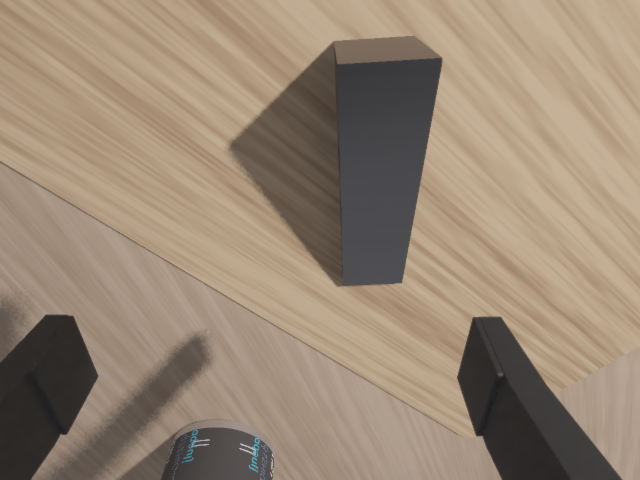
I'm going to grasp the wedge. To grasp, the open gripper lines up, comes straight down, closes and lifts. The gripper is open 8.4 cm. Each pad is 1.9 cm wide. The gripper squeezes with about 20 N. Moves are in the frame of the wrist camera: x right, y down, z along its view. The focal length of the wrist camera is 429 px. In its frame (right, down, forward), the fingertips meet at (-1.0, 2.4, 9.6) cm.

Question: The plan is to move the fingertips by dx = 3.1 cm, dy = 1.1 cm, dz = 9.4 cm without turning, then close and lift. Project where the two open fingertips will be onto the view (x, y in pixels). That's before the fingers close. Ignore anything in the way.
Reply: (273, 318) and (463, 319)

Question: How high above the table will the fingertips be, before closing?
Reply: 1.8 cm

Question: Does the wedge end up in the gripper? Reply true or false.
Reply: false
